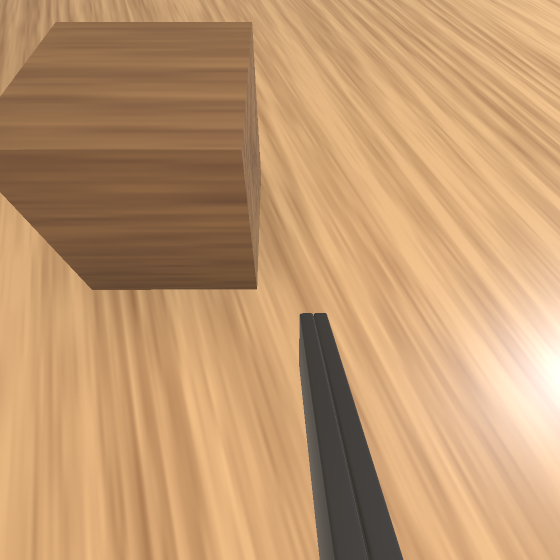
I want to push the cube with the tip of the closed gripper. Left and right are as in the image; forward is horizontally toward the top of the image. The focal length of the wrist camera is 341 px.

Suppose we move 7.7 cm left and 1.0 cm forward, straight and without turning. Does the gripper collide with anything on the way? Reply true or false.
false
